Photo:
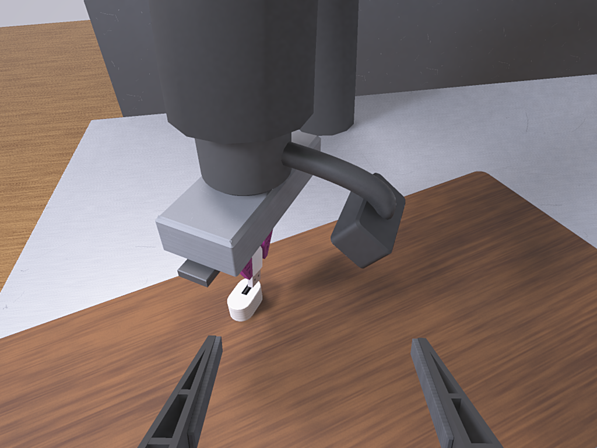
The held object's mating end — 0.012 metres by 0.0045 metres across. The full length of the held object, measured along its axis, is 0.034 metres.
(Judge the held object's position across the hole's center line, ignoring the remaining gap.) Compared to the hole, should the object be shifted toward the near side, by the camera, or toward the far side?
Toward the far side, 4 mm.
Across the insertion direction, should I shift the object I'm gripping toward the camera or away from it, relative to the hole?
I should shift it away from the camera.
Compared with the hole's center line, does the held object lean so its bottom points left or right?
left
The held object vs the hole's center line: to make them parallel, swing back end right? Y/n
no
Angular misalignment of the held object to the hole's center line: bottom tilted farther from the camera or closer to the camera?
closer
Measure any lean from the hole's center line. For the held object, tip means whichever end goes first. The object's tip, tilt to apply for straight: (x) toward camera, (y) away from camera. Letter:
y
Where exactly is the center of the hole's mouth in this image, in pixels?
(247, 288)
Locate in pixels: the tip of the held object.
(254, 282)
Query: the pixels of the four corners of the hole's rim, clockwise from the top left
(249, 282), (254, 283), (246, 295), (240, 293)
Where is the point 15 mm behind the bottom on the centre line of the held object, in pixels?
(253, 267)
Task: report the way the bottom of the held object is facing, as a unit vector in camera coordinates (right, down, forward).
[-0.03, 0.84, 0.55]
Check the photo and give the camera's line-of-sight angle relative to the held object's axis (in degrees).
50
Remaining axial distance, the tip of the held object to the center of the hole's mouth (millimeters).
10 mm
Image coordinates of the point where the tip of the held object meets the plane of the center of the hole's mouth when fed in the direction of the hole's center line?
(255, 290)
